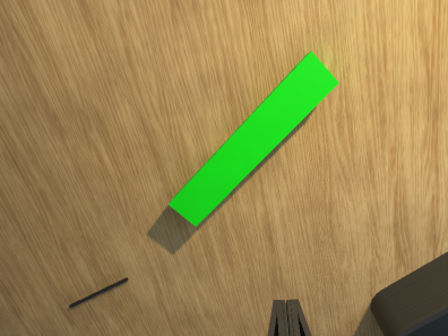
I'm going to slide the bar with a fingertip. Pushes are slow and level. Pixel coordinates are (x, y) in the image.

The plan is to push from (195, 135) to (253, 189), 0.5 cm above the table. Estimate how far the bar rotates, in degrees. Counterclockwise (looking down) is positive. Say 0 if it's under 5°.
38
